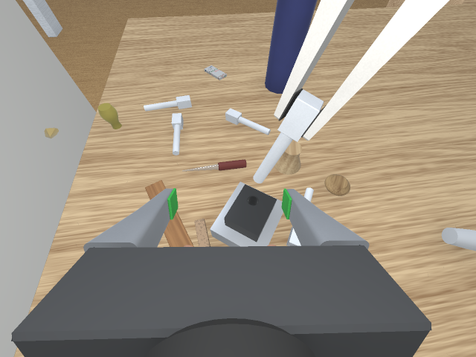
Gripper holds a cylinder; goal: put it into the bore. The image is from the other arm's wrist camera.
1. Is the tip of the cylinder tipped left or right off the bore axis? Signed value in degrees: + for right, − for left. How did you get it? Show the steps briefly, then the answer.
Tip at (258, 178)
50 mm back along its center line: (284, 139)
If it were straight, that would be at (265, 141)
The difference has a component of 18.7 px right
At about 1.41 px/mm, that's 18.7 / 1.41 = 13.3 mm
Its upper end leans asin(13.3 / 50) = 15° that way, so its tip points left
=> -15
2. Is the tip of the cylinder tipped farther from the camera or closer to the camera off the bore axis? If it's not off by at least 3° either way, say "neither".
closer
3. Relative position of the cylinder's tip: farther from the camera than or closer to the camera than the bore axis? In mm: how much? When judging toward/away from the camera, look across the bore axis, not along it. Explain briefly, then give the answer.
Tip at (258, 178), bore at (253, 200)
Gap along the axis ≈ 41.4 mm
Pushed straight in, it lands at (254, 199)
Its miss has a component of 1.8 px farther from the camera
Scale that way ≈ 0.82 px/mm
Offset = 1.8 / 0.82 = 2.2 mm
=> farther, 2.2 mm
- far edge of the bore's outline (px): (253, 196)
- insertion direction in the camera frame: [-0.02, 0.53, 0.84]
